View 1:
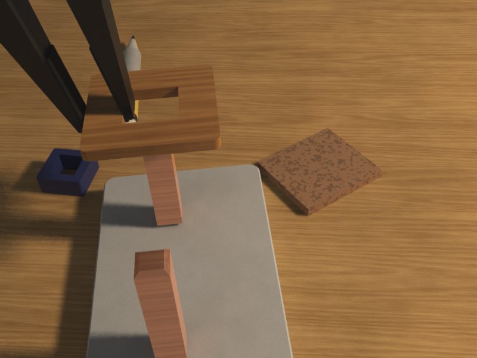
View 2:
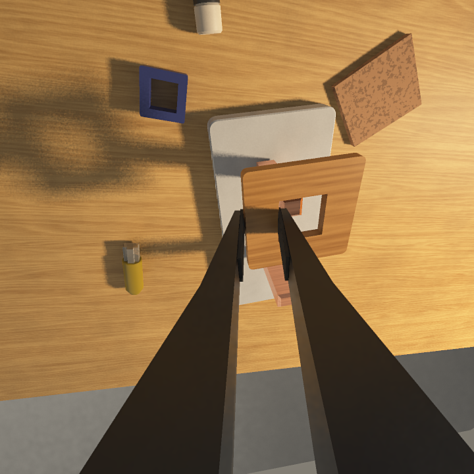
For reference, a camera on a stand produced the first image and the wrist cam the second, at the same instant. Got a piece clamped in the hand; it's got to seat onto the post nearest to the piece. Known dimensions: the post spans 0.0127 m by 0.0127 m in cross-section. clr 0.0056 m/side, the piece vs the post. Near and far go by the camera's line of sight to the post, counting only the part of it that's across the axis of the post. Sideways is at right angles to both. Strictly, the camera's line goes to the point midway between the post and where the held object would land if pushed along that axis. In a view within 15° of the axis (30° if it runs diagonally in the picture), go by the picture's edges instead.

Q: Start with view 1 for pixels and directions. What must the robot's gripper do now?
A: It's lined up and straight, so slide it straight on.
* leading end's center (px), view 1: x=152, y=114
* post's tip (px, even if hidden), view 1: x=153, y=127
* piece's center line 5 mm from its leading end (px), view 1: x=151, y=105
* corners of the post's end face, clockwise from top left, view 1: x=144, y=122, x=163, y=120, x=163, y=132, x=143, y=134
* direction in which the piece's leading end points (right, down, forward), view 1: [0.04, 0.73, 0.68]
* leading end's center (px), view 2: x=297, y=213
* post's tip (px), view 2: x=292, y=208
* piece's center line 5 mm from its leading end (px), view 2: x=301, y=218
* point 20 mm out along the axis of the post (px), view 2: x=306, y=229
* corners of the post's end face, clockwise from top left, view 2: x=284, y=202, x=300, y=200, x=299, y=214, x=284, y=216
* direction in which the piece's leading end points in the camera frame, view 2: [-0.17, -0.56, 0.81]
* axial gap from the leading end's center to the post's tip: 6.6 mm
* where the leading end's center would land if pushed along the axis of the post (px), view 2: x=293, y=207
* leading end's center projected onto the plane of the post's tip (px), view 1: x=155, y=126
